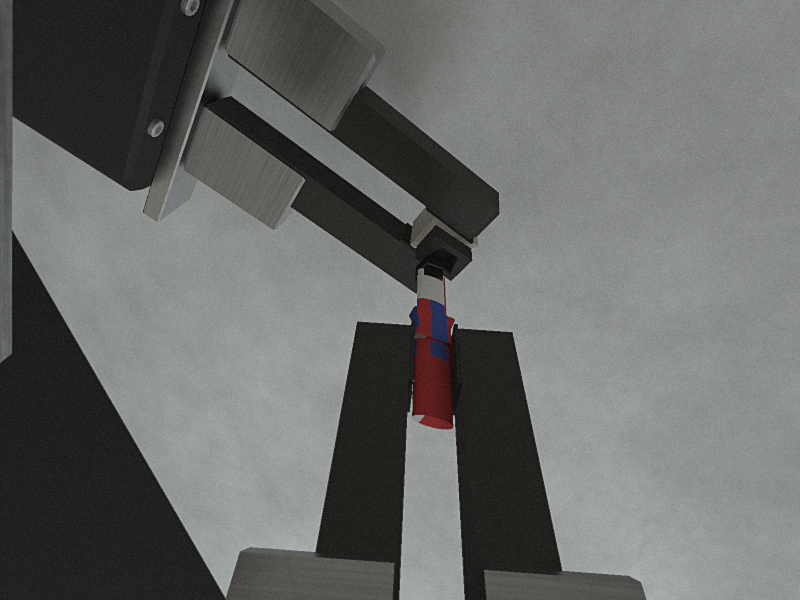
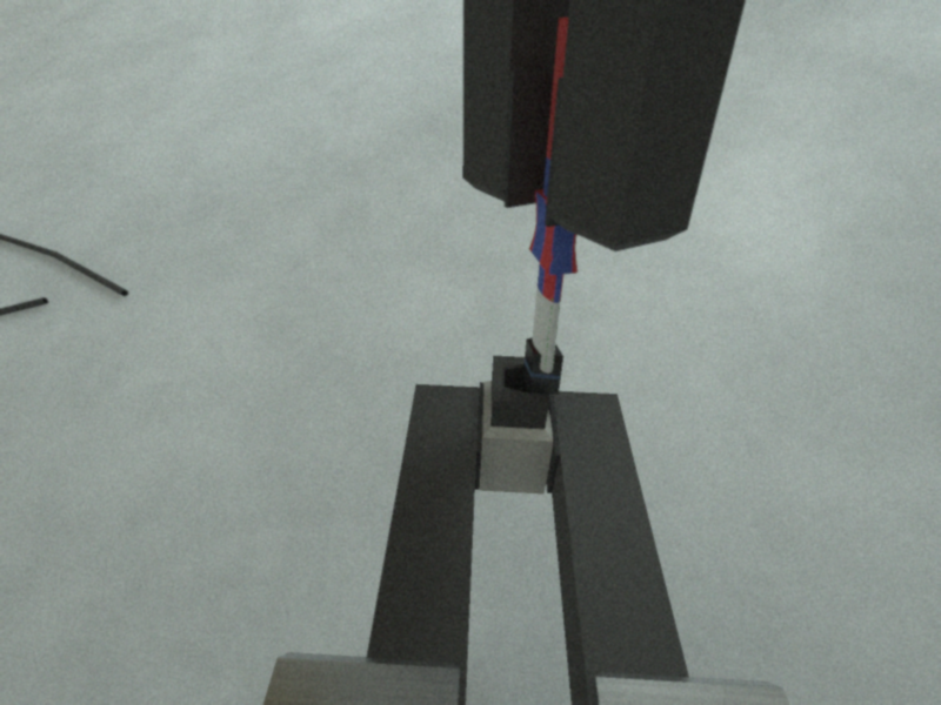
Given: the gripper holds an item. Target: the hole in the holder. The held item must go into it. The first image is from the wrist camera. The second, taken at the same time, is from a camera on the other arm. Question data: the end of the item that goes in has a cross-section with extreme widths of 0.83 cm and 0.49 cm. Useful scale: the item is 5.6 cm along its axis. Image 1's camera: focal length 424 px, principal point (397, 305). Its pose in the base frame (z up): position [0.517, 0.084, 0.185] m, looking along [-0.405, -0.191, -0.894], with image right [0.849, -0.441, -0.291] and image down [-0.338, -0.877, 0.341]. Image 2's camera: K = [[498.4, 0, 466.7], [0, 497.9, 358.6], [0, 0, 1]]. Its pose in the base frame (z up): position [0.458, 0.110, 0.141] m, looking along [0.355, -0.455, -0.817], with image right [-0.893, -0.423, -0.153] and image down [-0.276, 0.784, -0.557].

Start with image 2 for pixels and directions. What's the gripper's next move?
Turn the item 12 degrees clockwise, as seen from its rear end. Move the item 0.004 m to the left and 0.001 m further from the camera. Then slide it straight in.

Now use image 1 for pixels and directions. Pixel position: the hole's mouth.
(443, 259)

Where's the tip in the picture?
(431, 264)

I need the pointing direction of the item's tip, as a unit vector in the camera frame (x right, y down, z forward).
[0.05, -0.66, 0.75]

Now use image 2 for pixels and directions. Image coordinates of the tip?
(538, 383)

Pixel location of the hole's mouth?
(519, 377)

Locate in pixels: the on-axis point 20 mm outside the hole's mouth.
(529, 281)

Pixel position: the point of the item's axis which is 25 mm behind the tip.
(552, 255)

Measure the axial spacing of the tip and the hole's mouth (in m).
0.000 m

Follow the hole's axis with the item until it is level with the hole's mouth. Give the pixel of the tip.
(538, 384)

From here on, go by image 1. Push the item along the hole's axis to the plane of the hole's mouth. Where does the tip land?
(431, 263)

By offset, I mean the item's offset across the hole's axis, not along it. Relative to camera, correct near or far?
Near

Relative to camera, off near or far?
Far
